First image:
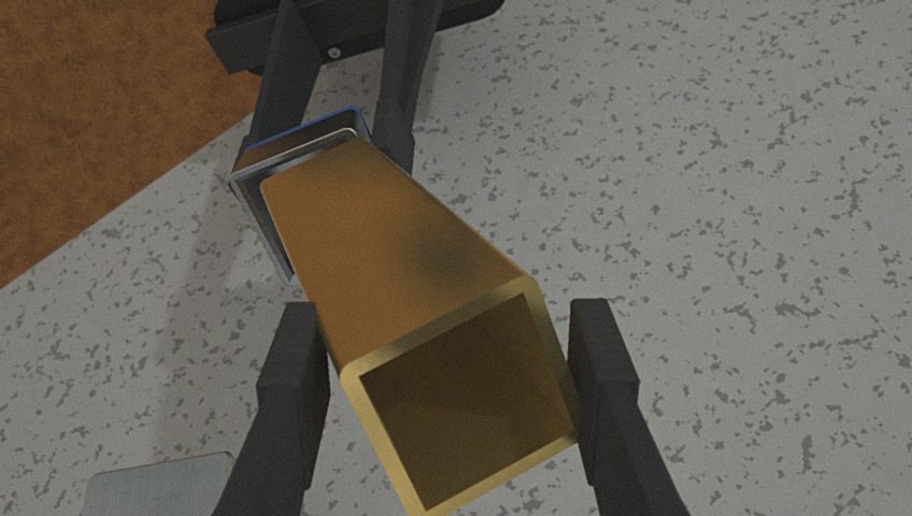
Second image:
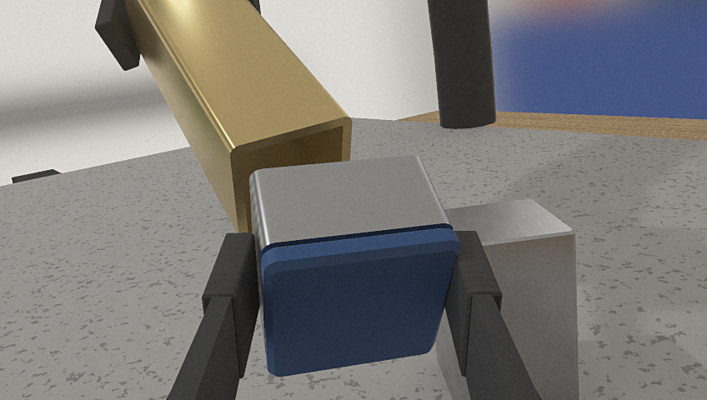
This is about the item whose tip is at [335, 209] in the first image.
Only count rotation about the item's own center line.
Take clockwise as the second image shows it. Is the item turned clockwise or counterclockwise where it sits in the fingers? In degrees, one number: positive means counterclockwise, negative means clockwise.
-21
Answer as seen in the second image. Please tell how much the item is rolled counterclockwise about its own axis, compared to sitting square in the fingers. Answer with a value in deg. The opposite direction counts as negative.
-21
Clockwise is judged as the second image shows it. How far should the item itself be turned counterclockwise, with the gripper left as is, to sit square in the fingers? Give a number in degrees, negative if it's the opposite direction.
21
